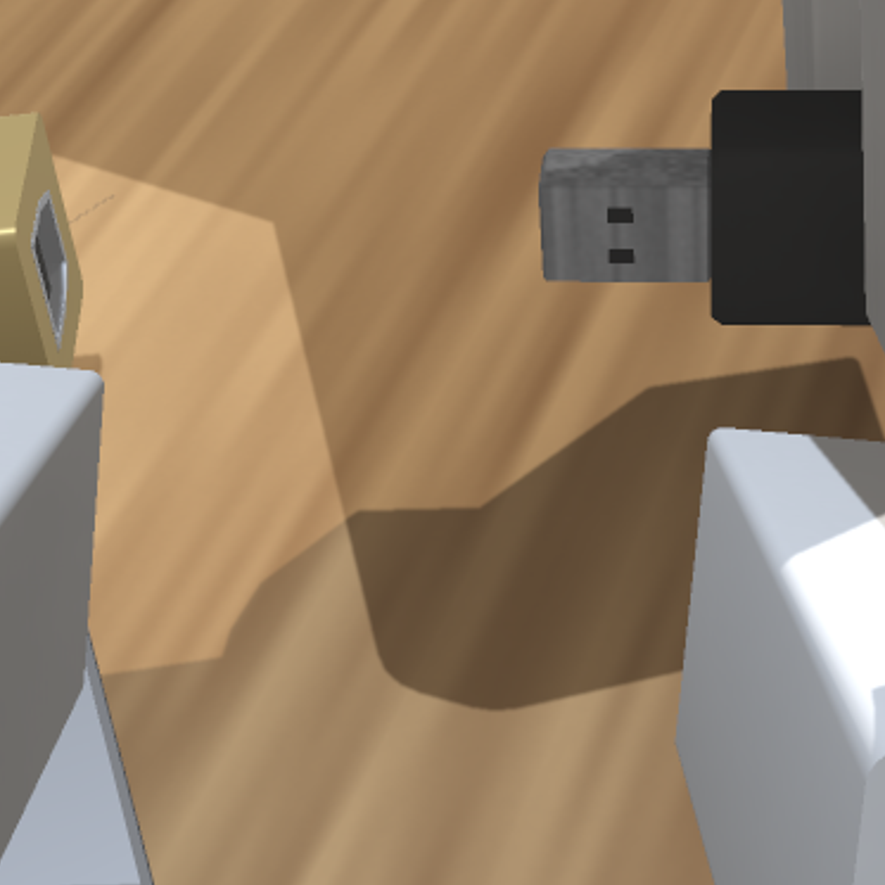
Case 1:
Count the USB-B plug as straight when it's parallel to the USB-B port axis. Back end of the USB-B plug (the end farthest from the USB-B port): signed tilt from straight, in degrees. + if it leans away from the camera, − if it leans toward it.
-6°
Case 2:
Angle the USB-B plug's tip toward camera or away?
toward
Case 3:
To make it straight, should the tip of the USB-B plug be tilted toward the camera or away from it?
The tip should be tilted 6° toward the camera.
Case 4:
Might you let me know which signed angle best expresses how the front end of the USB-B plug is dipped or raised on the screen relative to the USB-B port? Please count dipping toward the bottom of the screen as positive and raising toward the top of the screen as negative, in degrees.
-6°
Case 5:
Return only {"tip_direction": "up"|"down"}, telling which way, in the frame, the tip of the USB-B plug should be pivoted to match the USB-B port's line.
{"tip_direction": "down"}
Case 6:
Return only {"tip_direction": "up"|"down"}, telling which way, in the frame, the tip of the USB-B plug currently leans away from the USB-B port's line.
{"tip_direction": "up"}
